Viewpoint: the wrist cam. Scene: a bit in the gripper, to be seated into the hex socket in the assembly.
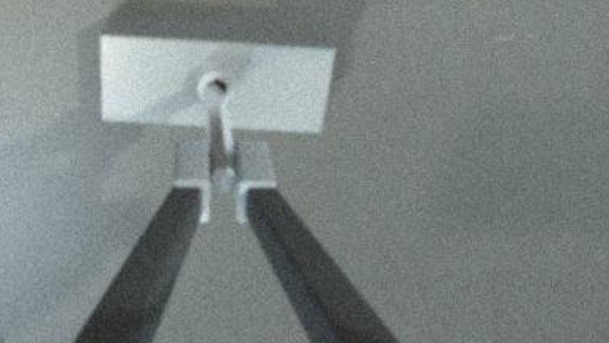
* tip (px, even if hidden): [213, 93]
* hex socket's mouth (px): [216, 89]
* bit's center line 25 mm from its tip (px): [216, 121]
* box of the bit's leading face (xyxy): [204, 85, 222, 102]
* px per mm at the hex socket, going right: 2.9
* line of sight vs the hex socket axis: 22.0°
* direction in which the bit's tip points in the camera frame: [-0.03, -0.42, 0.91]
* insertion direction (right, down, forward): [-0.02, -0.46, 0.89]
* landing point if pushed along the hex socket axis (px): [213, 93]
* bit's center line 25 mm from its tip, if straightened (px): [215, 125]

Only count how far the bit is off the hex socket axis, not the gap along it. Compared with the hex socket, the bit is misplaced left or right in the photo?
Left

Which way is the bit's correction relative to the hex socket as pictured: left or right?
Right

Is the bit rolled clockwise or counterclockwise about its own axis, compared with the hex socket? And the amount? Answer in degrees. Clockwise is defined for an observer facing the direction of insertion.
clockwise, 12.7°

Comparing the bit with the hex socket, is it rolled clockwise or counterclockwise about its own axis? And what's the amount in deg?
clockwise, 12.7°

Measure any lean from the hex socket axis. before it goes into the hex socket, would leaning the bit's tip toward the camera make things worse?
no

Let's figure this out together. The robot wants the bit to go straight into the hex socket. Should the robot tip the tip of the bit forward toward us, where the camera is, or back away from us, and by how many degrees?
Forward toward us, 2.5 degrees.

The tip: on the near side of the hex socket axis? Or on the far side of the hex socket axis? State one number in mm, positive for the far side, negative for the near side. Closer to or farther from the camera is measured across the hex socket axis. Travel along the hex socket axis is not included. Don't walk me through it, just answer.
1

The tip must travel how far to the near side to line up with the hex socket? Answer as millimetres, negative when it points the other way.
1

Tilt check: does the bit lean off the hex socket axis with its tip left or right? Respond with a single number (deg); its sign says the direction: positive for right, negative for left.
-0.9
